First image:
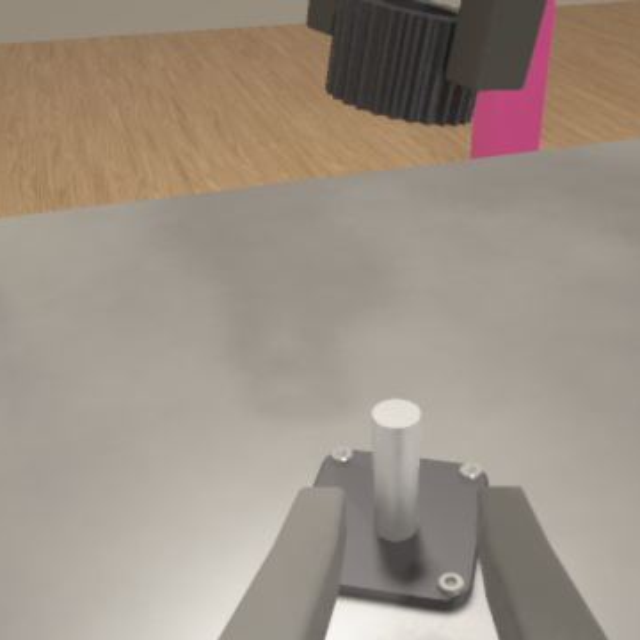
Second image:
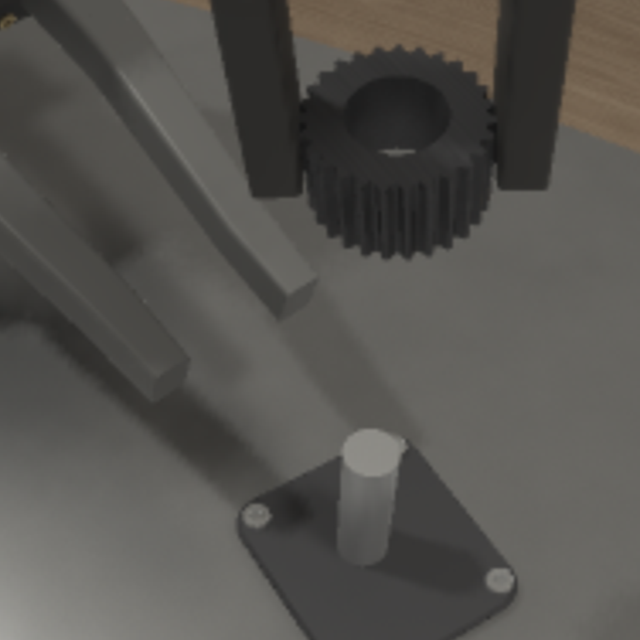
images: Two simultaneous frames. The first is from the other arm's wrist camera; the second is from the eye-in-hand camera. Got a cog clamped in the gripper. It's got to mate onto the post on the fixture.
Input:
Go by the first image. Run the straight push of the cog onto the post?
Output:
No. Swing the cog's tail end 11° to the left and 3° nearer to the camera, pivoting on its leading end. Then guide it straight on.
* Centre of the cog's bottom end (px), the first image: [398, 103]
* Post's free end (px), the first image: [396, 413]
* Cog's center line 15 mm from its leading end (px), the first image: [415, 15]
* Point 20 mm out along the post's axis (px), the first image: [397, 341]
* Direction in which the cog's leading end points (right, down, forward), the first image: [-0.19, 0.81, 0.55]
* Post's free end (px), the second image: [371, 452]
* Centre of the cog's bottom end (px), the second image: [399, 186]
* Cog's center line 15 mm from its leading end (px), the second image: [397, 120]
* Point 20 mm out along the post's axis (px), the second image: [377, 392]
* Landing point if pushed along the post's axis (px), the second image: [371, 452]
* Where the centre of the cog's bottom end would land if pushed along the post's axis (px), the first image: [396, 413]
